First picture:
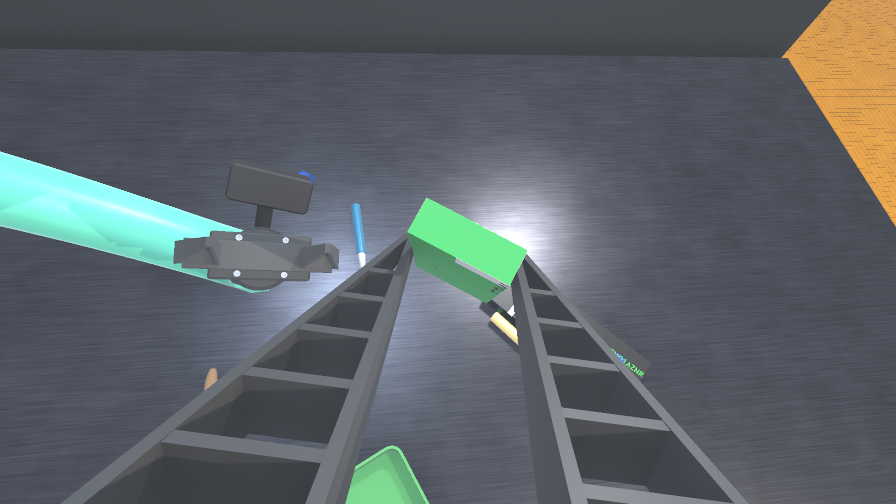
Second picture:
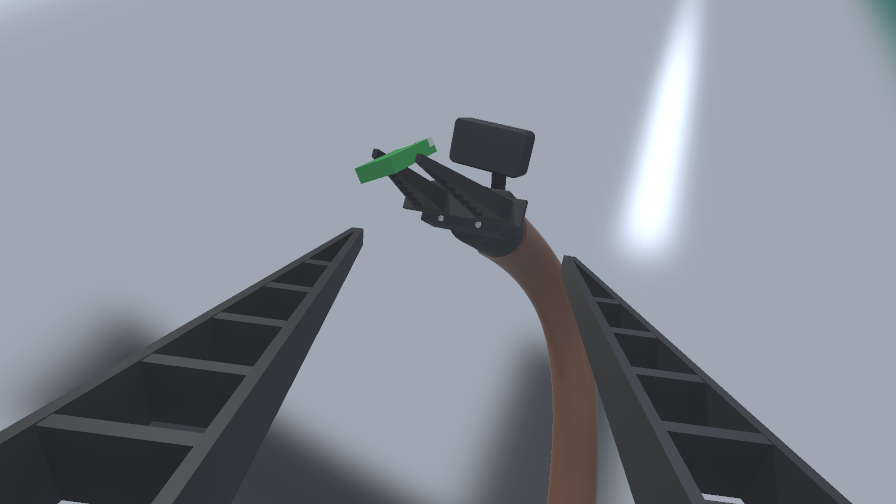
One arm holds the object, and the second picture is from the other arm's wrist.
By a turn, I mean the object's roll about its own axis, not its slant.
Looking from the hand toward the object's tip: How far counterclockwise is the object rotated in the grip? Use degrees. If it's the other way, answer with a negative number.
-21

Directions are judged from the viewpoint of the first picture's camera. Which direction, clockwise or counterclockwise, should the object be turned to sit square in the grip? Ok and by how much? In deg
Counterclockwise, 21°

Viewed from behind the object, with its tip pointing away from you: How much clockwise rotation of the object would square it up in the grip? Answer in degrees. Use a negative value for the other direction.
-21

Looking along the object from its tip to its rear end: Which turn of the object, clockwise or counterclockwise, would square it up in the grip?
Clockwise

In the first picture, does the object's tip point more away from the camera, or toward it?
Away
